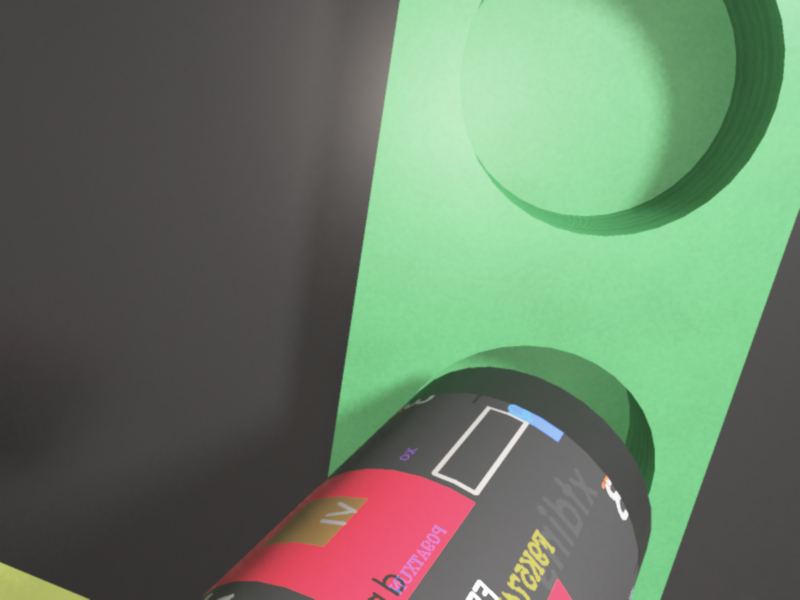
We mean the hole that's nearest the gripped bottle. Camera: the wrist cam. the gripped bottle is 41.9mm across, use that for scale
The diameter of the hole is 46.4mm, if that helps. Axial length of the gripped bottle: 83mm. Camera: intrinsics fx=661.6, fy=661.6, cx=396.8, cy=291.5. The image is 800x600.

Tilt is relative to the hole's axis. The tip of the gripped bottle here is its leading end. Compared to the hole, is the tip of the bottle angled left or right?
Right.
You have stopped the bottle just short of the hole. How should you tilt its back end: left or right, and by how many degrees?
Right, 28°
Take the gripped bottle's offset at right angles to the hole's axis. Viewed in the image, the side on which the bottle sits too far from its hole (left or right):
Left
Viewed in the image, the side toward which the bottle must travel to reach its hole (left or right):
Right
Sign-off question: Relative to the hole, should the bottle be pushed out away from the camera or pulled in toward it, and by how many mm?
Out away from the camera, 4.5 mm
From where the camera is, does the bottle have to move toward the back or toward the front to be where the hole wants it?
back
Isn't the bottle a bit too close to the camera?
Yes
